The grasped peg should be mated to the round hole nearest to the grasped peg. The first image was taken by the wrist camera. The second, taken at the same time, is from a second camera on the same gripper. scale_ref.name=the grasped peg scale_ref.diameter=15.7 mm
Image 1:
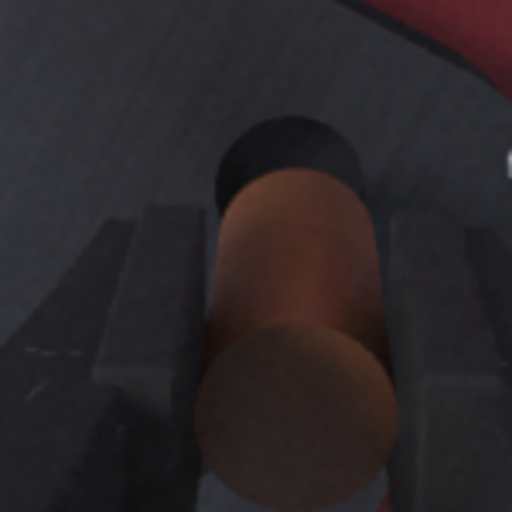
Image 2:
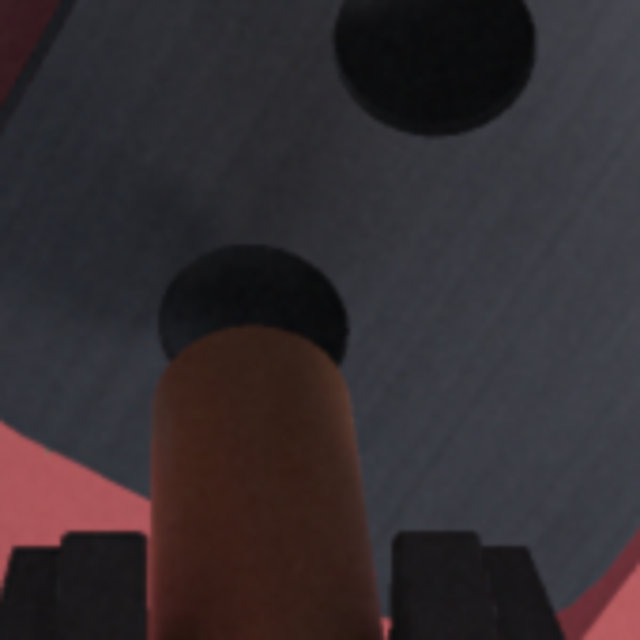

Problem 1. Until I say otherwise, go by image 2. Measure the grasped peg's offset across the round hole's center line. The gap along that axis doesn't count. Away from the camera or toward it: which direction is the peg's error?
Toward the camera.

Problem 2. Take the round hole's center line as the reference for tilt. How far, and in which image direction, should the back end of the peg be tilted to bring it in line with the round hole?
5° to the left

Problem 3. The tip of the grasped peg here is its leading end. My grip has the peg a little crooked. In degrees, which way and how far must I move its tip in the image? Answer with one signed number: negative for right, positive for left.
-5°

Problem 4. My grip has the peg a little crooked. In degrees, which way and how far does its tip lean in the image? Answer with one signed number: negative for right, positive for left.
5°
